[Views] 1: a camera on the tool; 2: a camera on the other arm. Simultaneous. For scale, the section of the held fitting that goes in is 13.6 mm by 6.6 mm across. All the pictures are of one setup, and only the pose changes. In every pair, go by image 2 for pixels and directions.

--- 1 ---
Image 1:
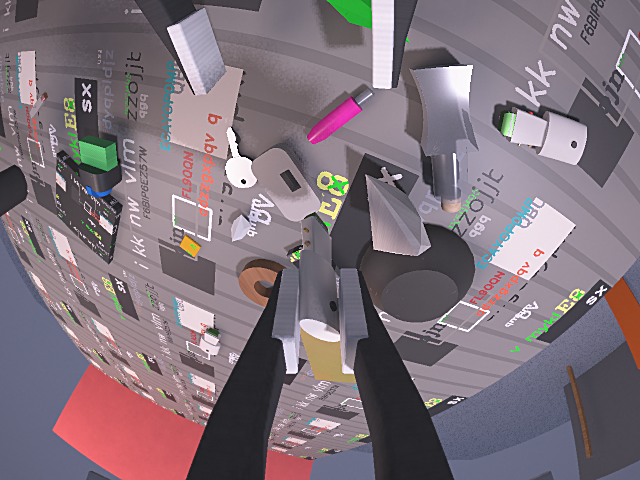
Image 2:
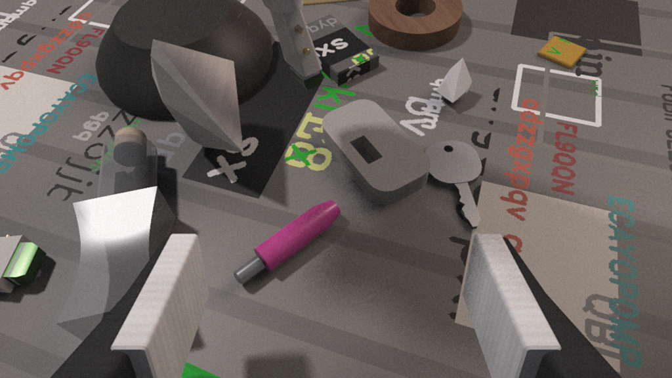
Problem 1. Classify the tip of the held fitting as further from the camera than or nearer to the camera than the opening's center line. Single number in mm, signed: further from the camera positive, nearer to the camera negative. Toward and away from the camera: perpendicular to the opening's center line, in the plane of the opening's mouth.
8.7
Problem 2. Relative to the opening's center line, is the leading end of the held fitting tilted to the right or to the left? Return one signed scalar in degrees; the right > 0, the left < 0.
12
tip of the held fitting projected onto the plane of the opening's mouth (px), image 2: (314, 135)

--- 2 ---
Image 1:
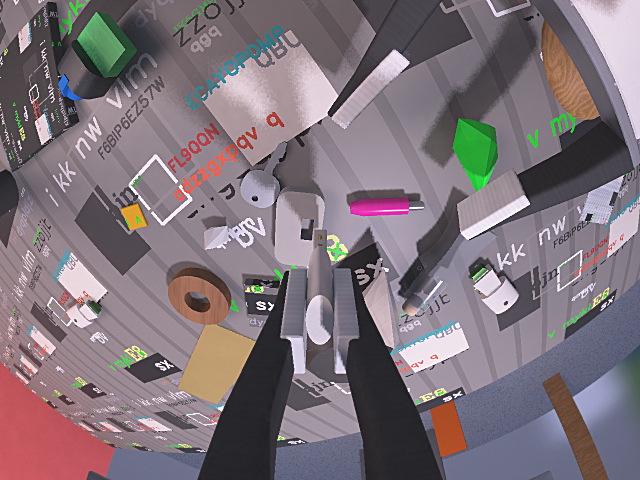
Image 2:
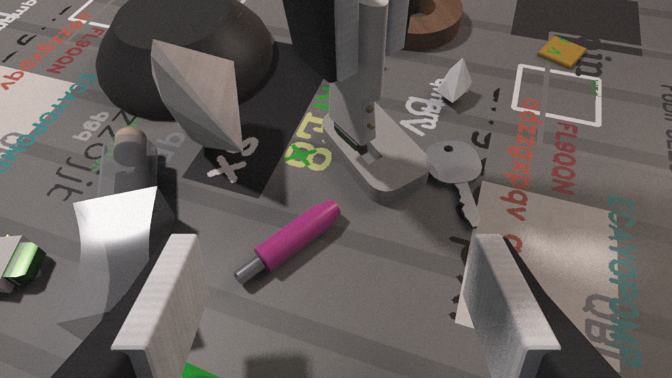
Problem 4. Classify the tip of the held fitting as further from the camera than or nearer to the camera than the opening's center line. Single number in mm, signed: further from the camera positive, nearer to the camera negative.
-5.1
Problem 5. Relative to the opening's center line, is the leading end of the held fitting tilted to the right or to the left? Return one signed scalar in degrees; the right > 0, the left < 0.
0
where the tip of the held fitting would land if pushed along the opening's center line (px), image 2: (352, 158)

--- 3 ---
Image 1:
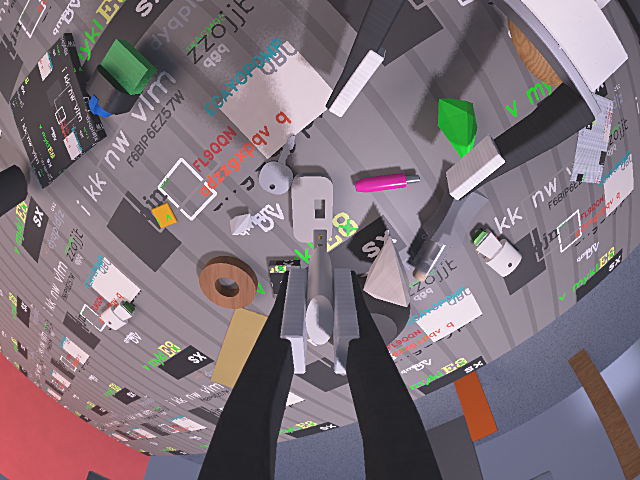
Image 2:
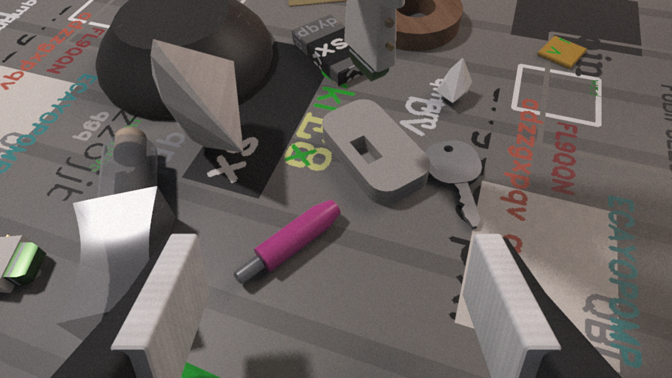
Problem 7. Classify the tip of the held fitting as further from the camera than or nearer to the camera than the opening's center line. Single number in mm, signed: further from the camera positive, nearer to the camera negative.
0.0
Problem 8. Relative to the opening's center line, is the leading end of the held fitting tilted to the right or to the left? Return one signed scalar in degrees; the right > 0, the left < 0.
0
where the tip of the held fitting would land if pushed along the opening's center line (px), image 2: (366, 149)

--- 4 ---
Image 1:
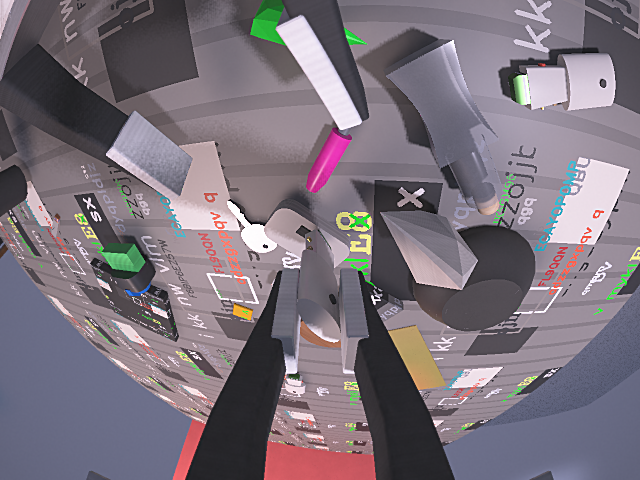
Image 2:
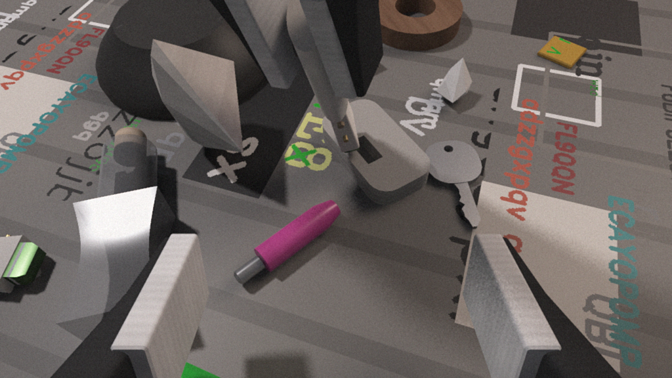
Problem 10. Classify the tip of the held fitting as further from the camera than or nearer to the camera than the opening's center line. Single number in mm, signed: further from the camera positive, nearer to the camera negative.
2.5
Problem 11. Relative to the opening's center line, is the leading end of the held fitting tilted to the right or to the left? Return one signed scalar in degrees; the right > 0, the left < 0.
12
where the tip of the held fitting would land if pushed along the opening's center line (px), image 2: (350, 144)
